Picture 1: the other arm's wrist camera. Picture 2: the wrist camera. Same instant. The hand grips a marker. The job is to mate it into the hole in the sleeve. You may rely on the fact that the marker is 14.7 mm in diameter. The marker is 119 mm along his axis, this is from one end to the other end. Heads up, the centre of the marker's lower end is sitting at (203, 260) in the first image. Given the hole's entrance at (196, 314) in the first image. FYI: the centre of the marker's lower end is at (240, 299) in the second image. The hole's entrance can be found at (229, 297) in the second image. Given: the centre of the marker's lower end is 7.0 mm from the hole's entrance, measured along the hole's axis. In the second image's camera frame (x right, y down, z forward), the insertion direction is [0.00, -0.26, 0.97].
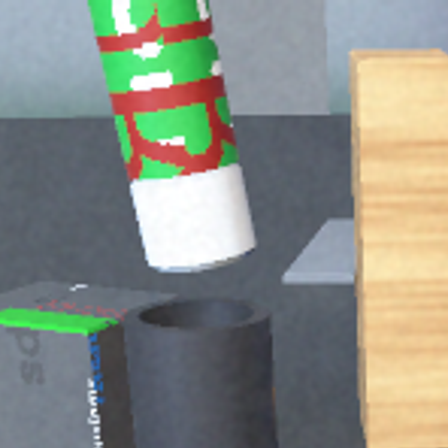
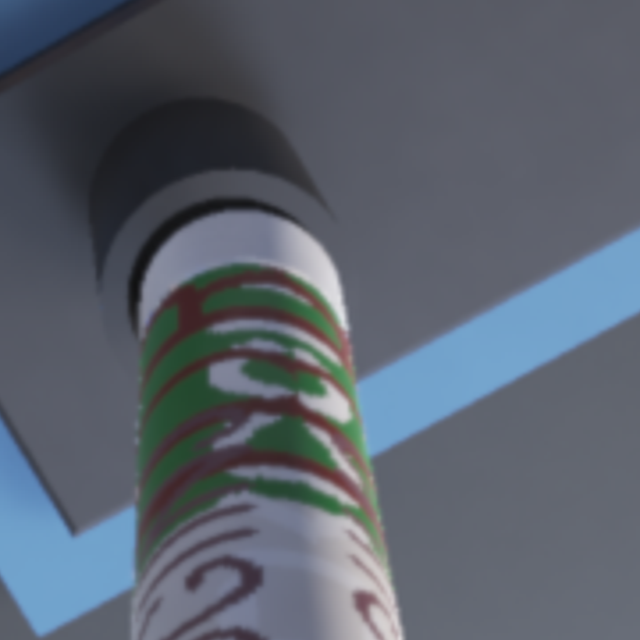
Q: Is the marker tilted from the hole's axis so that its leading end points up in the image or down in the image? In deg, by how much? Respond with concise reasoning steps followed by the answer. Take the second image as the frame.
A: Leading end at (240, 299)
30 mm back along its center line: (252, 471)
If it were straight, that would be at (280, 415)
The difference has a component of 58.0 px down in the image
At about 15.16 px/mm, that's 58.0 / 15.16 = 3.8 mm
Its rear end leans asin(3.8 / 30) = 7° that way, so its leading end points up in the image
So: up, 7°

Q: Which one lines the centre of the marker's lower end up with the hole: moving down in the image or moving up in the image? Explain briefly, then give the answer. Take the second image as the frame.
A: Leading end at (240, 299), hole at (229, 297)
Gap along the axis ≈ 7.0 mm
Pushed straight in, it lands at (232, 277)
Its miss has a component of 19.5 px up in the image
Scale that way ≈ 12.58 px/mm
Offset = 19.5 / 12.58 = 1.6 mm
So: down

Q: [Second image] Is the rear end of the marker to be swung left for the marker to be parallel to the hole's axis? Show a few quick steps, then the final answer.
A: Leading end at (240, 299)
30 mm back along its center line: (252, 471)
If it were straight, that would be at (280, 415)
The difference has a component of 26.1 px left
At about 15.86 px/mm, that's 26.1 / 15.86 = 1.6 mm
Its rear end leans asin(1.6 / 30) = 3° that way, so its leading end points right
So: no
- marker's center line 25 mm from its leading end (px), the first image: (160, 60)
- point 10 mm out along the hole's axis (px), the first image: (190, 238)
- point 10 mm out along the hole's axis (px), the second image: (240, 330)
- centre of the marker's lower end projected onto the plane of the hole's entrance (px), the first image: (207, 313)

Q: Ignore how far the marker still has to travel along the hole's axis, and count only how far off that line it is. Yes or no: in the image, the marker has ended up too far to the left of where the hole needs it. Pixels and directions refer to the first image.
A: No

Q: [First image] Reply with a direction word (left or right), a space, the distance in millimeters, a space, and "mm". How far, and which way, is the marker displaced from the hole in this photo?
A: right 1.5 mm
